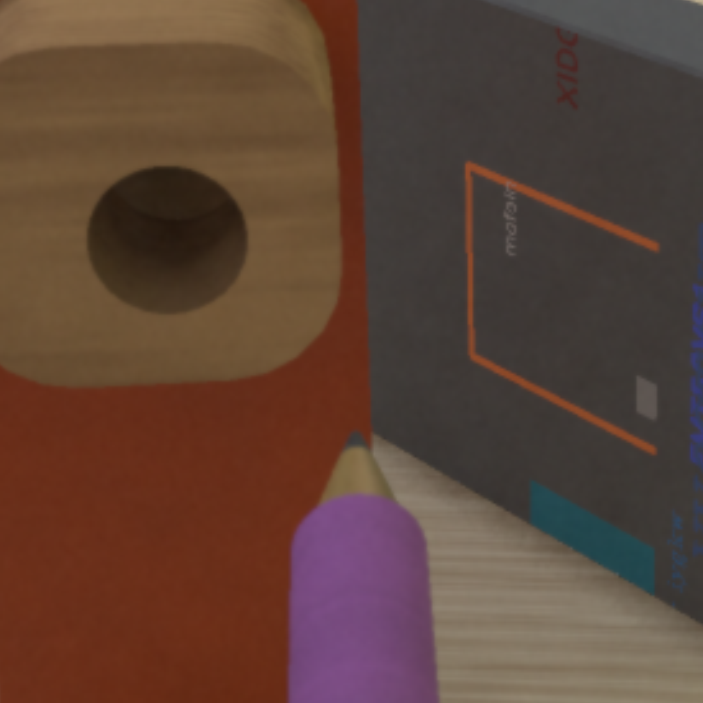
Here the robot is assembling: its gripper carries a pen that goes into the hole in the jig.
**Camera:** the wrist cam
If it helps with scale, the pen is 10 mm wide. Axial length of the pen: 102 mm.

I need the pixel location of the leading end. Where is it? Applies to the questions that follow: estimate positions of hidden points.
(355, 436)
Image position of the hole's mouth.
(167, 240)
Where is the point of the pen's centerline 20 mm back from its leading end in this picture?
(359, 562)
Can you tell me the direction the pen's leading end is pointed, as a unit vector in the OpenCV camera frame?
[-0.10, -0.39, 0.92]
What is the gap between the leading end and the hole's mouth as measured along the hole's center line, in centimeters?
2.84 cm
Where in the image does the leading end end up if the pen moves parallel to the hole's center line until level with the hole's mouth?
(343, 300)
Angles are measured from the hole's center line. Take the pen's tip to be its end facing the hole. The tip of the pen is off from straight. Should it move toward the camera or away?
away
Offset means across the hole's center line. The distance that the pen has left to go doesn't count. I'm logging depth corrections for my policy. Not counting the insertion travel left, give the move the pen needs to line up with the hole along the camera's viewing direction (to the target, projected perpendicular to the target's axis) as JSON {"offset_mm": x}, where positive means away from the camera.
{"offset_mm": -5.9}
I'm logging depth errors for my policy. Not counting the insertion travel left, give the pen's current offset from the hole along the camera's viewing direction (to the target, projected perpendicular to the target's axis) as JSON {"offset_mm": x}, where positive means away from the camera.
{"offset_mm": 5.9}
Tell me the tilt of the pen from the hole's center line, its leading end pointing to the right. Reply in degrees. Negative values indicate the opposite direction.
1
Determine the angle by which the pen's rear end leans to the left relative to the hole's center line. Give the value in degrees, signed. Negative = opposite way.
1
